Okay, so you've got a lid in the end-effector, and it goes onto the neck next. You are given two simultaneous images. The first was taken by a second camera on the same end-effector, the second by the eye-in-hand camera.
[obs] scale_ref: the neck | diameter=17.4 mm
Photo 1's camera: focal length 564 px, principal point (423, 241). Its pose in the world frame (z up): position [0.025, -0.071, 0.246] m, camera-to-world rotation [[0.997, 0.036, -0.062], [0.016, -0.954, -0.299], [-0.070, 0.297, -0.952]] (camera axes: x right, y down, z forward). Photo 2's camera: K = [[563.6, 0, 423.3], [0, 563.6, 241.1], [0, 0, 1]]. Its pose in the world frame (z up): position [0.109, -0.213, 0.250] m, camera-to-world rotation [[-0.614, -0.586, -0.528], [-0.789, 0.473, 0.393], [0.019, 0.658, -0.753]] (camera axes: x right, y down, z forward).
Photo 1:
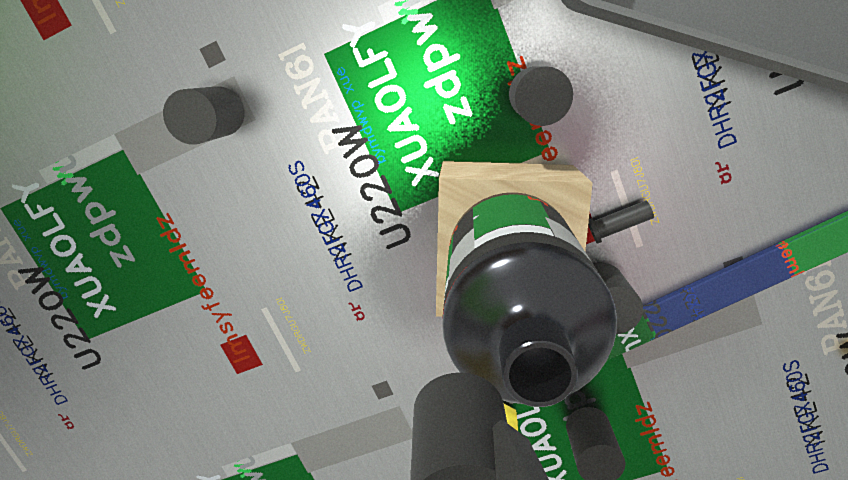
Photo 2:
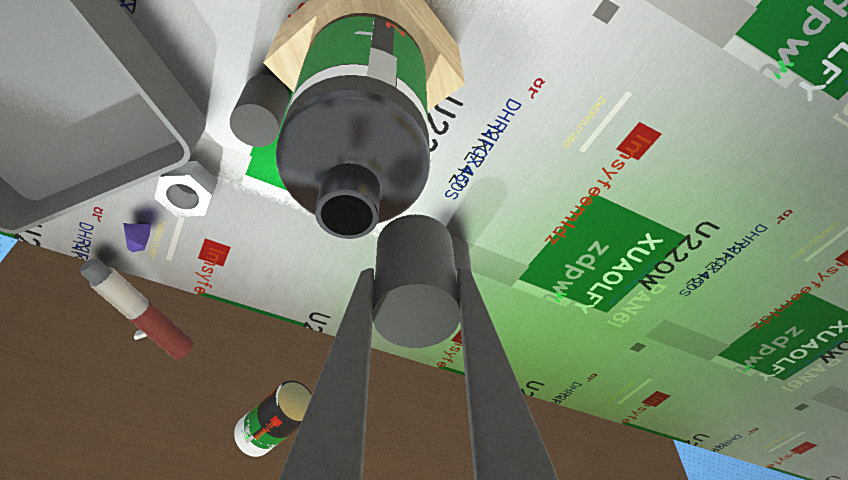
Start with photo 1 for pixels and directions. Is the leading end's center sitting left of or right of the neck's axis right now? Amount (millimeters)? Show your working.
Leading end at (458, 410), neck at (540, 375)
Gap along the axis ≈ 2.2 mm
Pushed straight on, it lands at (458, 404)
Its miss has a component of 83.8 px left
Scale that way ≈ 4.28 px/mm
Offset = 83.8 / 4.28 = 19.6 mm
So: Left, 19.6 mm
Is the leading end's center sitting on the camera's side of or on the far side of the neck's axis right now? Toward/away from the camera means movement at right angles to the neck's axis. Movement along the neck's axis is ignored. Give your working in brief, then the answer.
Photo 1: leading end at (458, 410), neck at (540, 375)
Photo 2: leading end at (414, 244), neck at (346, 215)
Let g be the gap along the axis, d the offset away from photo 1's camera, and s the offset to the right in photo 1
s ≈ -19.6 mm
In photo 1 it looks 4.2 mm out along the axis: 0.52 g + 0.85 d + 0.12 s = 4.2
In photo 2 it looks 5.5 mm out along the axis: 0.63 g - 0.65 d - 0.42 s = 5.5
Solving: g = 2.2 mm, d = 6.4 mm
So: Far side
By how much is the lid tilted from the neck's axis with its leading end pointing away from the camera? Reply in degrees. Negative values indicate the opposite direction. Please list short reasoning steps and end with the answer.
Leading end at (458, 410)
20 mm back along its center line: (463, 473)
If it were straight, that would be at (457, 468)
The difference has a component of 5.6 px away from the camera
At about 4.18 px/mm, that's 5.6 / 4.18 = 1.3 mm
Its tail end leans asin(1.3 / 20) = 4° that way, so its leading end points towards the camera
So: -4
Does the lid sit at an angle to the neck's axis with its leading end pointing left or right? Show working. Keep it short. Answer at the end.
Leading end at (458, 410)
20 mm back along its center line: (463, 473)
If it were straight, that would be at (457, 468)
The difference has a component of 4.9 px right
At about 4.96 px/mm, that's 4.9 / 4.96 = 1.0 mm
Its tail end leans asin(1.0 / 20) = 3° that way, so its leading end points left
So: Left
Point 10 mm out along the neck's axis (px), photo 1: (545, 399)
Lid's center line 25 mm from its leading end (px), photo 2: (416, 305)
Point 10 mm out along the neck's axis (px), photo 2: (343, 239)
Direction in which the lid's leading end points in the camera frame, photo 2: [-0.03, -0.59, 0.80]
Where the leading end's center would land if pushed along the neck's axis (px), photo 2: (414, 239)
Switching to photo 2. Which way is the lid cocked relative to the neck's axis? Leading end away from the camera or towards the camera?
Away
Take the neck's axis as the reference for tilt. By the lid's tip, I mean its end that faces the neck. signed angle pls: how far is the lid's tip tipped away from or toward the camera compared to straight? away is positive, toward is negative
+5°
